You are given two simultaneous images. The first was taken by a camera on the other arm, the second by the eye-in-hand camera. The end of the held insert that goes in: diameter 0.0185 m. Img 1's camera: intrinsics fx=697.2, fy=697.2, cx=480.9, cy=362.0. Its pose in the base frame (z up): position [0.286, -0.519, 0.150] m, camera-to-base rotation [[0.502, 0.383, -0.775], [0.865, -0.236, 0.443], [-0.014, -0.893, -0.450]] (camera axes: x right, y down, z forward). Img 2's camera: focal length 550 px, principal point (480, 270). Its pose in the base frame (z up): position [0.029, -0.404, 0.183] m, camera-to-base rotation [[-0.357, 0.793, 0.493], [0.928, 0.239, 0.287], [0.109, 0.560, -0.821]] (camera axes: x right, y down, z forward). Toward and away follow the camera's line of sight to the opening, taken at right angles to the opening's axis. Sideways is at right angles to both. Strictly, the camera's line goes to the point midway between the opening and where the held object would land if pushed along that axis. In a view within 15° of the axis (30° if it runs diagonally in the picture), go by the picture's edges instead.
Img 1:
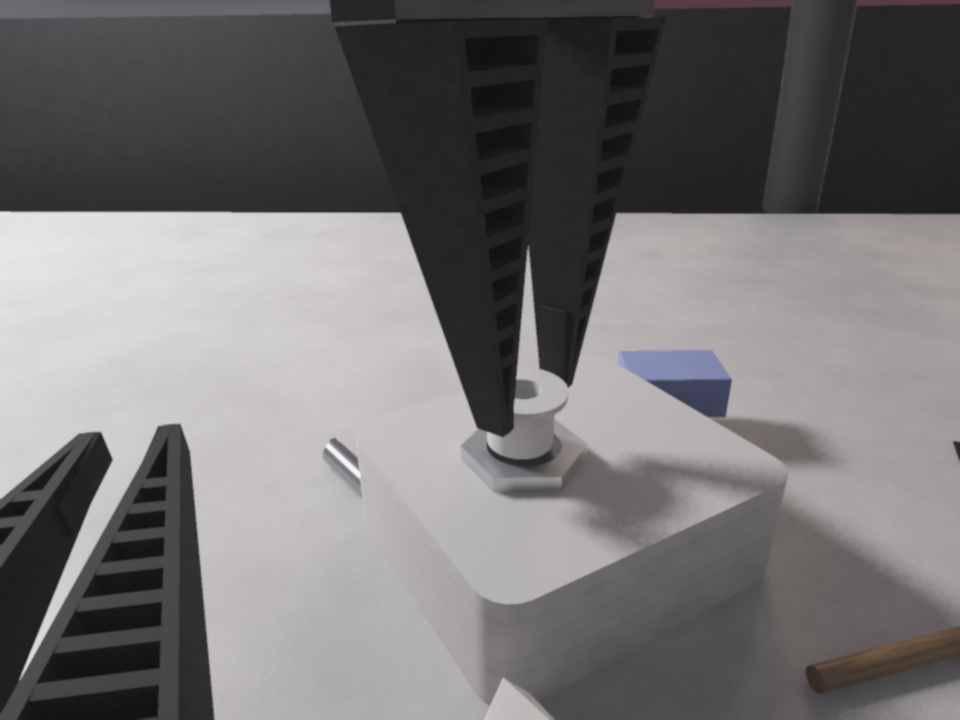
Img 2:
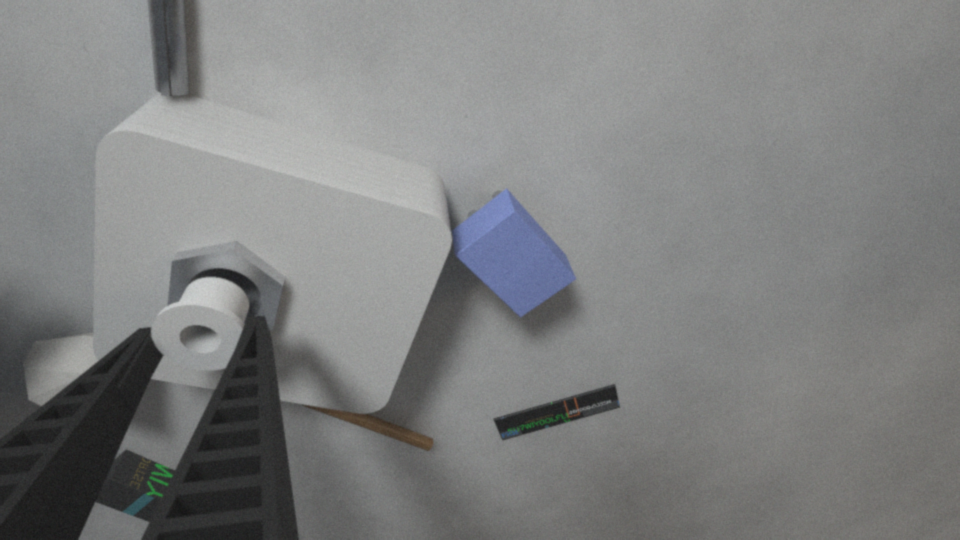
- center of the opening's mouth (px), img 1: (524, 444)
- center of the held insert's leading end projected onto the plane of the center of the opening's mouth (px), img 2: (219, 296)
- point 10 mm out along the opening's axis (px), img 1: (524, 414)
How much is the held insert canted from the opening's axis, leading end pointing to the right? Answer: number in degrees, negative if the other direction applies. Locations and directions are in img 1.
-1.4
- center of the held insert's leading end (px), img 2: (216, 301)
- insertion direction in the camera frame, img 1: [0.01, 0.89, 0.45]
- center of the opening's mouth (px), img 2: (225, 296)
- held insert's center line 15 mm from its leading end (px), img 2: (202, 335)
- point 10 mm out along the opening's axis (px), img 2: (215, 317)
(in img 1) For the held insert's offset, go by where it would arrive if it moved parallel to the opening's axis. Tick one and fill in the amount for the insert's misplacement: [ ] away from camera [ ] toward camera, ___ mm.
Toward camera, 1.2 mm
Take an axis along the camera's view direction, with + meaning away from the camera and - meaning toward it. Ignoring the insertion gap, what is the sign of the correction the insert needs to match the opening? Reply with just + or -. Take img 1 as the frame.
+
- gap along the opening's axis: 2.5 mm
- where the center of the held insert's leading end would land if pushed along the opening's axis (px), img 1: (519, 446)
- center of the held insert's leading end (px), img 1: (520, 439)
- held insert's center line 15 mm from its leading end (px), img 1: (522, 394)
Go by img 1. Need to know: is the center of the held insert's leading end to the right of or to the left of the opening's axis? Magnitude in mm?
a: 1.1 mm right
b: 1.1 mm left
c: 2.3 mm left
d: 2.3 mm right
b
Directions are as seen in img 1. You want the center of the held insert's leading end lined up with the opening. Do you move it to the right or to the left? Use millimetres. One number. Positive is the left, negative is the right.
-1.1
